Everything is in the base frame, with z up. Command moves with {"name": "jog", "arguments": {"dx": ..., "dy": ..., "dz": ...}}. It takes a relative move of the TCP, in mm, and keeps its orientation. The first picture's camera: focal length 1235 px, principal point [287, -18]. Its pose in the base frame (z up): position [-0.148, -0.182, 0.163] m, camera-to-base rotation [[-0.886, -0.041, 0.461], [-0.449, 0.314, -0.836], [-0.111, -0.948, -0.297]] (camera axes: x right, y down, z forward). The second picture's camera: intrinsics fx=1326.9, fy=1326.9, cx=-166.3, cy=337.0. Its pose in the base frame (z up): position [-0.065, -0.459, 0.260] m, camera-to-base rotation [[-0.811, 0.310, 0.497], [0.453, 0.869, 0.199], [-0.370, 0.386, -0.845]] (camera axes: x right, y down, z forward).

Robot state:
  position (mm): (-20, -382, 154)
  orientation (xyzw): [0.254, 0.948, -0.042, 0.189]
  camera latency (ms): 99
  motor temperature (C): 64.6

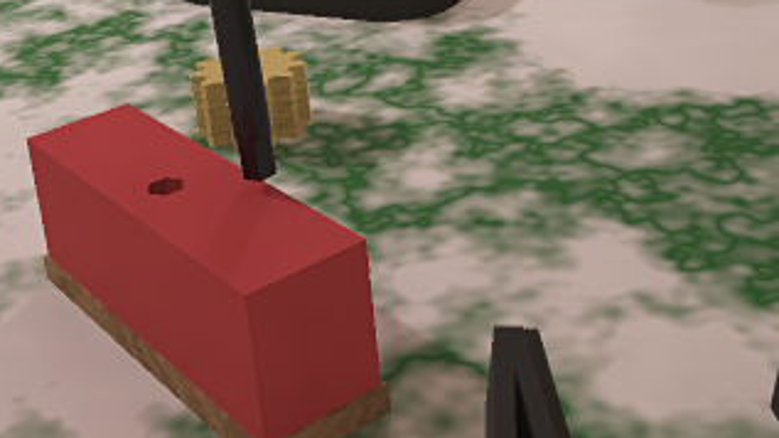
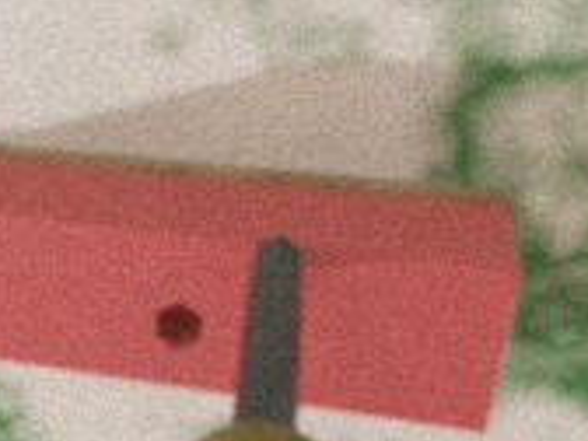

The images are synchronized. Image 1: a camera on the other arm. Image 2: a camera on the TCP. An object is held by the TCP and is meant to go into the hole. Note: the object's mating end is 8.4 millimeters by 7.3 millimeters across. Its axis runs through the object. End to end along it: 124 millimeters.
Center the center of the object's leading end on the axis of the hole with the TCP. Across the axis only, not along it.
{"name": "jog", "arguments": {"dx": 21, "dy": 7, "dz": 0}}
